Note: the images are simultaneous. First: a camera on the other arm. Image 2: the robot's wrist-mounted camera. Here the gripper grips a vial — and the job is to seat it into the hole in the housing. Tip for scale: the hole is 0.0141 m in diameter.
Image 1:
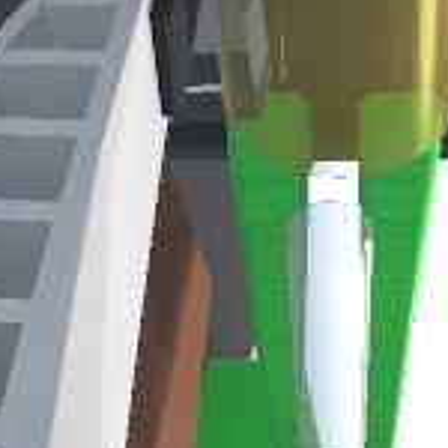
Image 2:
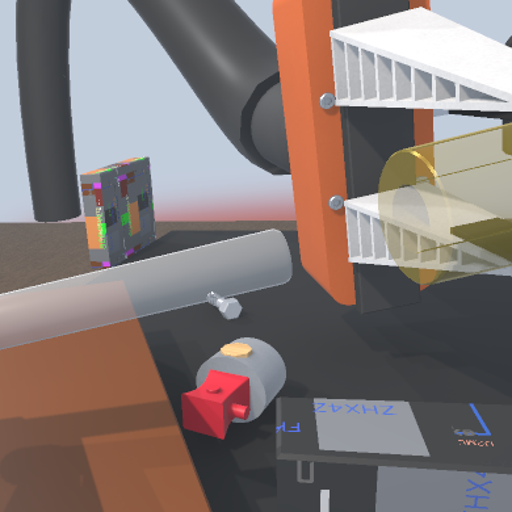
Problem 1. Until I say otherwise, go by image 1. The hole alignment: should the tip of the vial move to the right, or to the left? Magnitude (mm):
Right, 1.5 mm
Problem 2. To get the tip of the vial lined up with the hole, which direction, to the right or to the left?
Right
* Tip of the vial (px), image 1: (329, 229)
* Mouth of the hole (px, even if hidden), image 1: (340, 92)
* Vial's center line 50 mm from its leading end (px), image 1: (331, 410)
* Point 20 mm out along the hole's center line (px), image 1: (340, 200)
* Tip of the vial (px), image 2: (283, 255)
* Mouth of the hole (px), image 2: (410, 218)
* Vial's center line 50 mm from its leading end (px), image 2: (49, 310)
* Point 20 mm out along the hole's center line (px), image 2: (311, 242)
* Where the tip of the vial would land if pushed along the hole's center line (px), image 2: (409, 225)
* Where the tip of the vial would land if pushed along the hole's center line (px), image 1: (327, 94)
